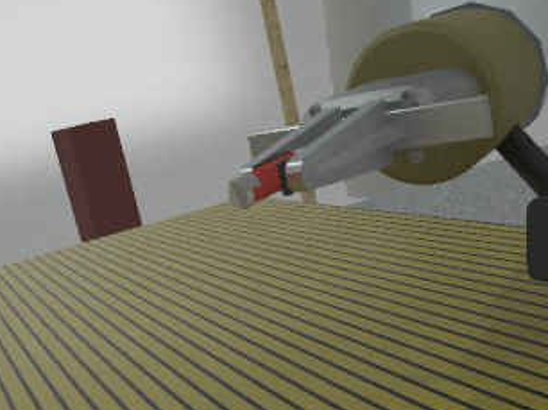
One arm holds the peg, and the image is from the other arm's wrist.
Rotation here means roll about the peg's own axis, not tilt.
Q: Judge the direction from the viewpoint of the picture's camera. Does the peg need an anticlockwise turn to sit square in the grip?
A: no
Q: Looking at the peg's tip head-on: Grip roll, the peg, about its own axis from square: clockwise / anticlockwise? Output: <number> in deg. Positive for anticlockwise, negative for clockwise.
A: 13
